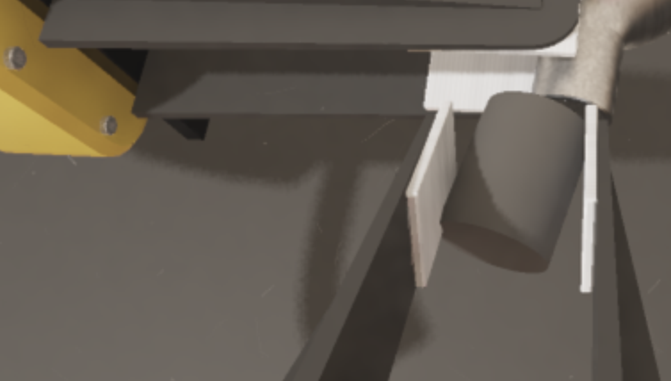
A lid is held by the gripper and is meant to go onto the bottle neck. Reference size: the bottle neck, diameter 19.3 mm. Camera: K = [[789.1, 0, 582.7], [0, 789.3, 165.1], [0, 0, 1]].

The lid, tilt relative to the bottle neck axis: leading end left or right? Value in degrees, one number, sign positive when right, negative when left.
8

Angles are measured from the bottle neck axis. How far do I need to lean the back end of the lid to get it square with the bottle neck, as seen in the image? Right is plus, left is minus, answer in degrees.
8°

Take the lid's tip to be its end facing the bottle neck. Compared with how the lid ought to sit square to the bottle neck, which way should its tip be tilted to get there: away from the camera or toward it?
Toward it

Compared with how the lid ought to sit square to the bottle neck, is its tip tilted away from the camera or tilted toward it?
Away from the camera

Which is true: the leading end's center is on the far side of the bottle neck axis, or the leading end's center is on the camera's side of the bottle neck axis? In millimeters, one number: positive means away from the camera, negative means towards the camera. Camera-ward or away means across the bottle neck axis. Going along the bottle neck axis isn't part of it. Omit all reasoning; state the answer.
-1.3

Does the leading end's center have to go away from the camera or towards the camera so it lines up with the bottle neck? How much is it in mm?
1.3 mm away

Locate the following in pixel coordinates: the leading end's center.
(539, 121)

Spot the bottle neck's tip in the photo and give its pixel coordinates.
(569, 116)

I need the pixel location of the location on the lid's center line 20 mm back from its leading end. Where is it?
(509, 201)

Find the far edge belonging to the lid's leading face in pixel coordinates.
(535, 143)

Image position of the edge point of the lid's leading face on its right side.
(592, 139)

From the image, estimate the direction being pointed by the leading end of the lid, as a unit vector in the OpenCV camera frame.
[0.30, -0.87, 0.40]

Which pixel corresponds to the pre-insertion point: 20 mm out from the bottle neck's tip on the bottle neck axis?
(553, 199)

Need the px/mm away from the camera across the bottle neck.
1.8

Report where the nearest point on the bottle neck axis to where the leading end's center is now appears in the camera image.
(567, 129)

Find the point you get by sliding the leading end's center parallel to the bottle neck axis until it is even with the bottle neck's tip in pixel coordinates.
(542, 108)
